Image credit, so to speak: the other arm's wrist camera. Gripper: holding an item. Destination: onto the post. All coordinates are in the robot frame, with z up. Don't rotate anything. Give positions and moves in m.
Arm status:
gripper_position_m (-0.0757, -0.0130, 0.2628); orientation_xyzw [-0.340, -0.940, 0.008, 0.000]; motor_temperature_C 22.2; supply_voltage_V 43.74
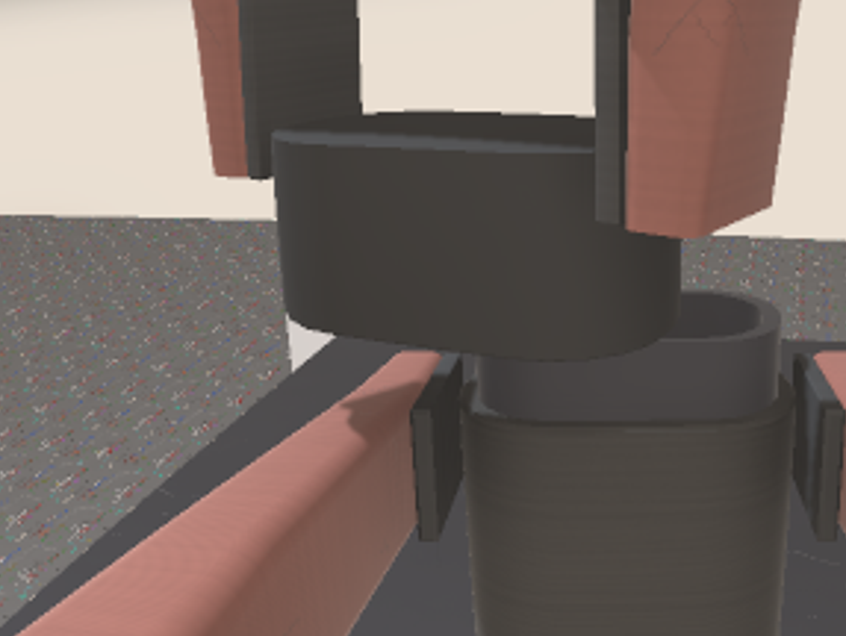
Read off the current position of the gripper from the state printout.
(-0.0757, -0.0130, 0.2628)
